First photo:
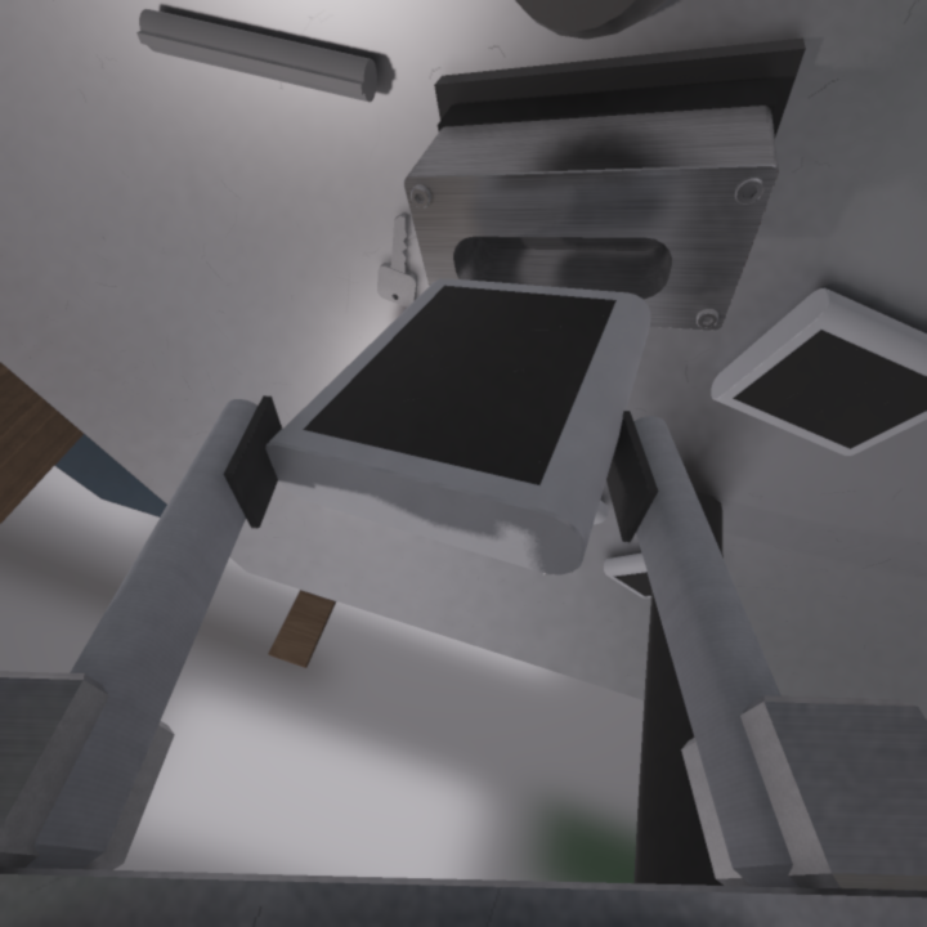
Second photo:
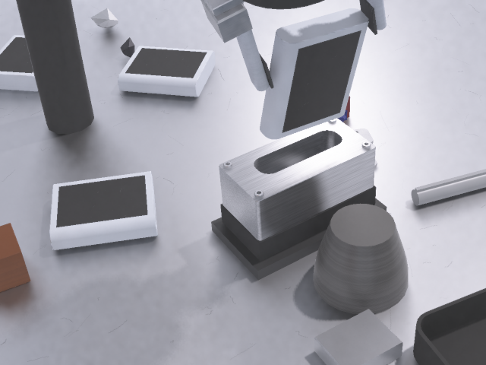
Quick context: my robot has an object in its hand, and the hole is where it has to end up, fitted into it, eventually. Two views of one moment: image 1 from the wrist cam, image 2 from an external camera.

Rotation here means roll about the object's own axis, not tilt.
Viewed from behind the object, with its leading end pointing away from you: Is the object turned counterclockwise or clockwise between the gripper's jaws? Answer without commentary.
counterclockwise

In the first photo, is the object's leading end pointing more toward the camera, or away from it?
away

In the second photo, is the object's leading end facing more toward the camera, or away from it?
away
